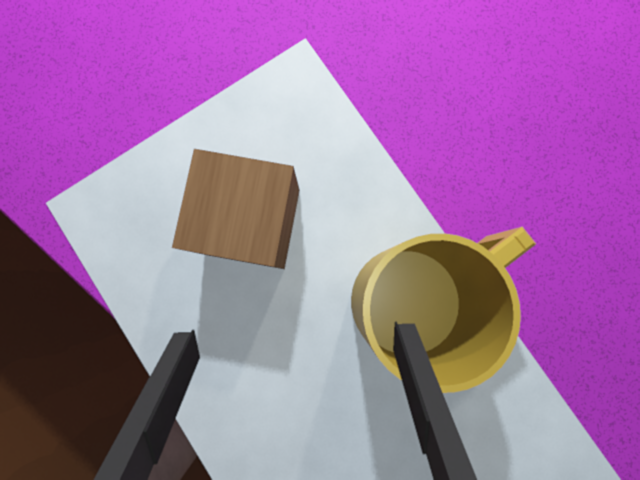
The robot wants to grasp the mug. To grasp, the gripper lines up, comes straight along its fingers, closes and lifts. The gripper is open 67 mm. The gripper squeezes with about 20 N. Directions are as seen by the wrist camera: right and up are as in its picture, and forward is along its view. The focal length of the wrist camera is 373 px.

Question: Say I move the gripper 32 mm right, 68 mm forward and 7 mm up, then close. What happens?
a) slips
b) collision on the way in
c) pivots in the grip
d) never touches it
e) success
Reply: e

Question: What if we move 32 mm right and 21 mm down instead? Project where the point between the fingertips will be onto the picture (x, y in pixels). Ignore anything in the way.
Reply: (389, 400)

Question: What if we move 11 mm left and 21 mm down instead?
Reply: (264, 400)

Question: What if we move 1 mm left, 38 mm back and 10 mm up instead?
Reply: (279, 341)

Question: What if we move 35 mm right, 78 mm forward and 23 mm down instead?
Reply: (368, 343)
